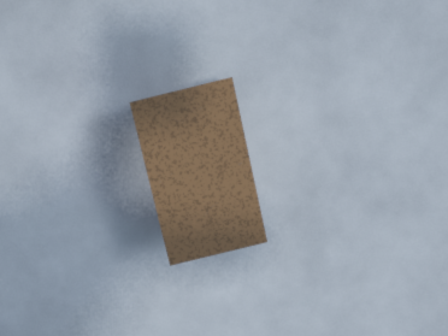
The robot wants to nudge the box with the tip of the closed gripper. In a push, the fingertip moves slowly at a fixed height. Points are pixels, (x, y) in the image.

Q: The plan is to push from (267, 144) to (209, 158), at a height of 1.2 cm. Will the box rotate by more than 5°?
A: No.
